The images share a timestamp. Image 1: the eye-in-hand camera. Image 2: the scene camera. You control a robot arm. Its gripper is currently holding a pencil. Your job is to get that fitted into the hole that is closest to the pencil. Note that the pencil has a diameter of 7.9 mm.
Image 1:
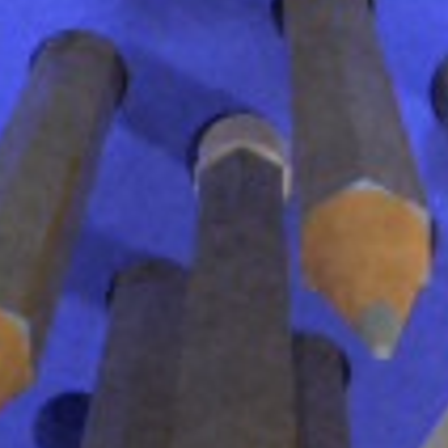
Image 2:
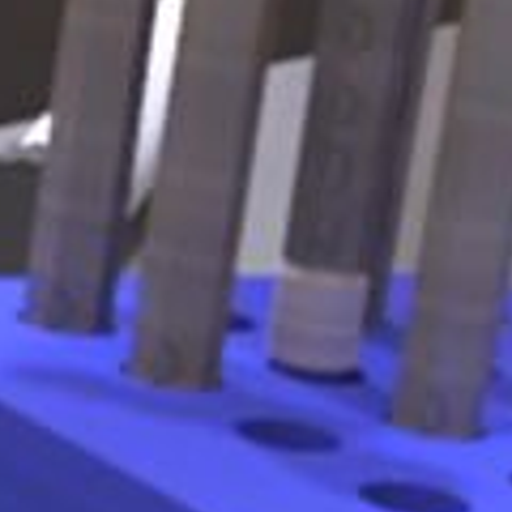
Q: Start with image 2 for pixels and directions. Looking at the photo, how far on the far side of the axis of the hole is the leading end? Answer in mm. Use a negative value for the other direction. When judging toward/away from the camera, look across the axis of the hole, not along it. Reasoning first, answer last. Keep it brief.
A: Image 2: leading end at (308, 367), hole at (317, 369)
Image 1: leading end at (243, 153), hole at (235, 158)
Let g be the gap along the axis, d the offset away from image 2's camera, and s the offset to the right in image 2
s ≈ -0.9 mm
In image 2 it looks 0.1 mm out along the axis: 0.97 g + 0.25 d = 0.1
In image 1 it looks -0.5 mm out along the axis: 0.33 g + 0.87 d + 0.36 s = -0.5
Solving: g = 0.2 mm, d = -0.3 mm
=> -0.3

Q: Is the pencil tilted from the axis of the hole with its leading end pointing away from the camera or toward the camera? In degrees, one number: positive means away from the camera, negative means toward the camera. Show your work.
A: If it were straight, the pencil would be seen about 76° from end-on
It's seen about 76° from end-on
Its tail end leans 76 - 76 = 0°
=> 0

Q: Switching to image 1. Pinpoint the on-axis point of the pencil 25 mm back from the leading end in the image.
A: (240, 264)

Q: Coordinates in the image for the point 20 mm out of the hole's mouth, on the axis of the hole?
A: (232, 244)

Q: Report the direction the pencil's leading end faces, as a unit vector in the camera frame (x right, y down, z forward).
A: [0.03, -0.33, 0.94]

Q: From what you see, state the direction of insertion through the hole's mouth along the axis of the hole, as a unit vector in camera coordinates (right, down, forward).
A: [0.03, -0.33, 0.94]

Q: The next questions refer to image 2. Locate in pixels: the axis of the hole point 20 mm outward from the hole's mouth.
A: (355, 145)

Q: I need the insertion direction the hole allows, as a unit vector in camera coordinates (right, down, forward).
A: [-0.17, 0.95, 0.26]

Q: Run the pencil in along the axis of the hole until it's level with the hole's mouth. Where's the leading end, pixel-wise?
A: (307, 369)

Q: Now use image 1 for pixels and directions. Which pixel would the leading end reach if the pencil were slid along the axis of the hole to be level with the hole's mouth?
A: (243, 152)

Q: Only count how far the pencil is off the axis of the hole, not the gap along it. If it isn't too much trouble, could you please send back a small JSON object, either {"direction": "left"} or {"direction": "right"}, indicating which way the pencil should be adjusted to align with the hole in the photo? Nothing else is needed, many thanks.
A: {"direction": "left"}
